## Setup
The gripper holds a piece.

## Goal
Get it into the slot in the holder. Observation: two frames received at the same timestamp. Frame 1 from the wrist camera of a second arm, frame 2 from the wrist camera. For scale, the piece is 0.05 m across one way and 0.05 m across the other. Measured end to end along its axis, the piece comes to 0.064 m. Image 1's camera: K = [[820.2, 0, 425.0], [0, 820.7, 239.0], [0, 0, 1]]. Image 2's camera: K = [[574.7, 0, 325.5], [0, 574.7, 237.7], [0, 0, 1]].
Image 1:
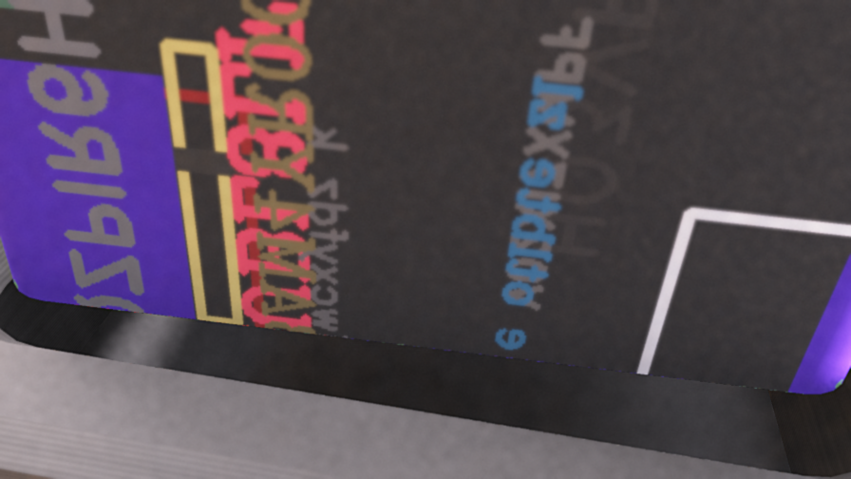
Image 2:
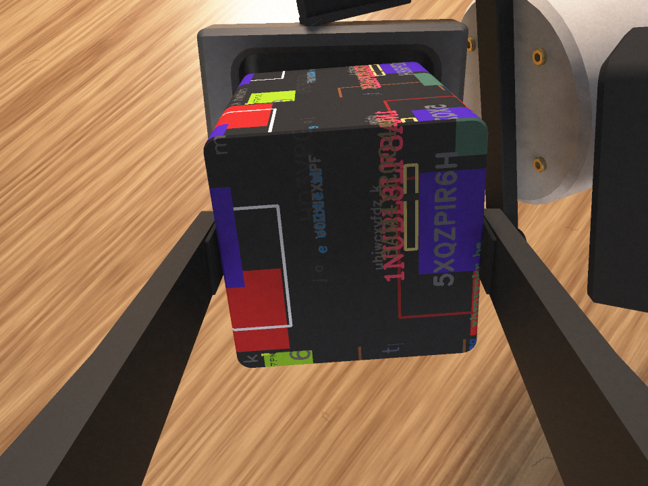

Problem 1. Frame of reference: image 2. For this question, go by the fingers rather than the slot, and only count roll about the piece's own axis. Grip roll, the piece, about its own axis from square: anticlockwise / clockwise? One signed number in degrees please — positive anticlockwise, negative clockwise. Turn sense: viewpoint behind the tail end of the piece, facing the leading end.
3
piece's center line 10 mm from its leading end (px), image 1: (461, 26)
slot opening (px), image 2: (337, 150)
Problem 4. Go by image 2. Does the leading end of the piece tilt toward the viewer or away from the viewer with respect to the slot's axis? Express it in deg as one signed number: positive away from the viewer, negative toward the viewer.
-1
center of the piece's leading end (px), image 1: (450, 143)
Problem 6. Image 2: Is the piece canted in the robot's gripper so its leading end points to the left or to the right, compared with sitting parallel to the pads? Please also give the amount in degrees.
3° left
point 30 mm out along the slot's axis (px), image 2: (337, 185)
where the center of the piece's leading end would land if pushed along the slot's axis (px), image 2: (337, 154)
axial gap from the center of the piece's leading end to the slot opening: 0.13 cm
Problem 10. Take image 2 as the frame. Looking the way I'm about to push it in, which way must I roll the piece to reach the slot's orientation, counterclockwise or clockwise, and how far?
Clockwise, 3°.
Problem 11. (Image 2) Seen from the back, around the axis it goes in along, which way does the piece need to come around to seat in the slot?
Clockwise
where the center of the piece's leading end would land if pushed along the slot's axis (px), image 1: (449, 157)
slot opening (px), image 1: (463, 159)
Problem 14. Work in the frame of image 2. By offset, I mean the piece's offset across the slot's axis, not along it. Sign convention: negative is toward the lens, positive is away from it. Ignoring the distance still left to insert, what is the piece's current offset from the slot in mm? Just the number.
1.2
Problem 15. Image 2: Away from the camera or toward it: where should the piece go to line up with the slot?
Toward it
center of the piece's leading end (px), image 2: (337, 155)
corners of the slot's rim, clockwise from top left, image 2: (236, 55), (435, 51), (425, 233), (251, 236)
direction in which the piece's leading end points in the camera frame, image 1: [-0.06, 0.81, 0.58]
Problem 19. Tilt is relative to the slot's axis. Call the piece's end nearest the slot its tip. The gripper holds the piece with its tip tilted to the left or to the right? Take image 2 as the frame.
The tip is tilted to the left.
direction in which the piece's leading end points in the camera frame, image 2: [-0.03, -0.43, 0.90]
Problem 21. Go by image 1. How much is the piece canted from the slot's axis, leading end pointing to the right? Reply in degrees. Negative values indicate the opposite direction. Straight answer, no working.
1
